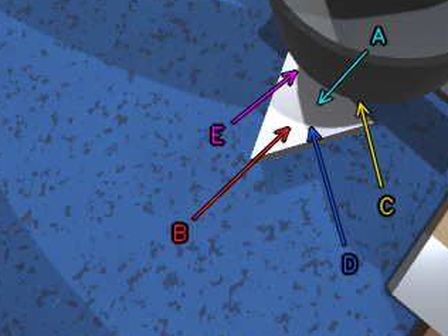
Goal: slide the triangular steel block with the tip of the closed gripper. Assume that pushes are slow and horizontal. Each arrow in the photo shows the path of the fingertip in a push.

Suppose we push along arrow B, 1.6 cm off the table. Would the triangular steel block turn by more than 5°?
No.
